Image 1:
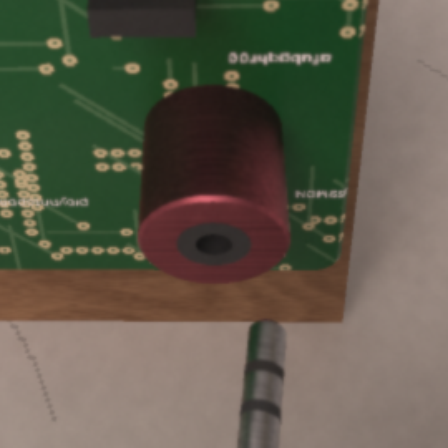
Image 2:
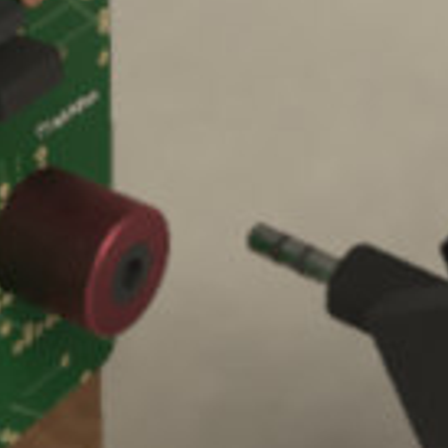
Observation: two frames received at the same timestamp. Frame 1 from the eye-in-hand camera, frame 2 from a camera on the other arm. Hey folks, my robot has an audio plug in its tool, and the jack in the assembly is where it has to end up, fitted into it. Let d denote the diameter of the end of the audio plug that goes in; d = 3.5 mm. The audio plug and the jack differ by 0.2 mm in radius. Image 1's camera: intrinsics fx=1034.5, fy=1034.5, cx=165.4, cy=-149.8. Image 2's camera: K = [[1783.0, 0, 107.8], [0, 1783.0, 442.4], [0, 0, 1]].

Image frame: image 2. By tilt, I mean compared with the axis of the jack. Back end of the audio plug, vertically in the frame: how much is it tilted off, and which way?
3°, down

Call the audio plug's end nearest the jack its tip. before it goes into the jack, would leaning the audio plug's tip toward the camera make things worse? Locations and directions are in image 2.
no

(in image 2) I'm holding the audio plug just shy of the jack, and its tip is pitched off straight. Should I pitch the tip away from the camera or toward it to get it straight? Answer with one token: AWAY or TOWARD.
TOWARD

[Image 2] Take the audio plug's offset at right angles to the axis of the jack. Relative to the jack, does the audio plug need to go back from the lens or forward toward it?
Back from the lens, 2 mm.

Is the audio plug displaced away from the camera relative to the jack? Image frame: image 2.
No

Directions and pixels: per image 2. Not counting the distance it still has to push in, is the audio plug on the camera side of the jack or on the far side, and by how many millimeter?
On the camera side, 2 mm.

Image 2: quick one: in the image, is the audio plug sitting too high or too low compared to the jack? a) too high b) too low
a
